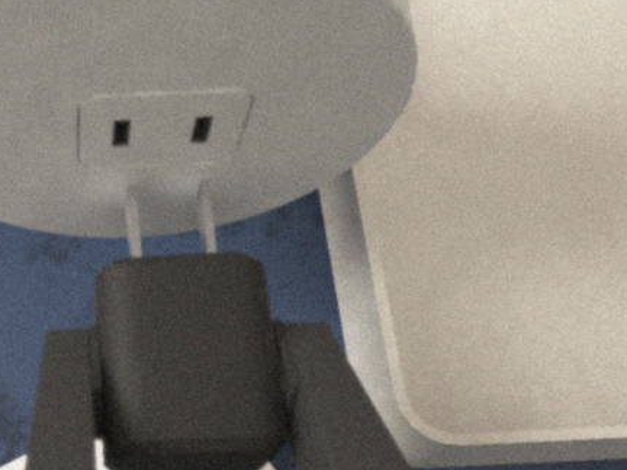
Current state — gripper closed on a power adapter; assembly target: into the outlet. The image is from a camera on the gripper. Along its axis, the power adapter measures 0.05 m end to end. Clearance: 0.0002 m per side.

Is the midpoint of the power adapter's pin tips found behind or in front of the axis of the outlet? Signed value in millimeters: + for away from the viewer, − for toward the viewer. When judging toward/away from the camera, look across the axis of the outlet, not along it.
18.8

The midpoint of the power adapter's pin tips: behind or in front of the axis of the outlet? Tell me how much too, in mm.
18.8 mm behind

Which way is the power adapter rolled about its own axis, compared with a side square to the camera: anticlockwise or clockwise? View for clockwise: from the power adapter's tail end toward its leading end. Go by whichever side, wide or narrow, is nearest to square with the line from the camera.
clockwise

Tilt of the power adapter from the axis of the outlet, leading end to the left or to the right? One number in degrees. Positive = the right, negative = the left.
-1

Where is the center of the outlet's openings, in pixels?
[161, 131]

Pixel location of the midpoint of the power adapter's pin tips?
[166, 190]

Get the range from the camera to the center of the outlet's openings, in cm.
14.5 cm

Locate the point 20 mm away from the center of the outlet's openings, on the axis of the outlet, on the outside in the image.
[169, 245]

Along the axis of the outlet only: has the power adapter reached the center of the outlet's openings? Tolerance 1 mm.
yes

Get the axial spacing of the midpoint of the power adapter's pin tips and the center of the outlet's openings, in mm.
0.3

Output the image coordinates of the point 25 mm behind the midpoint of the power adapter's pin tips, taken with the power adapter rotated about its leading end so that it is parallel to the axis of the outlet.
[175, 320]

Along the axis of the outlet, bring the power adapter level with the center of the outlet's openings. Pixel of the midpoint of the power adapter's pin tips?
[166, 188]
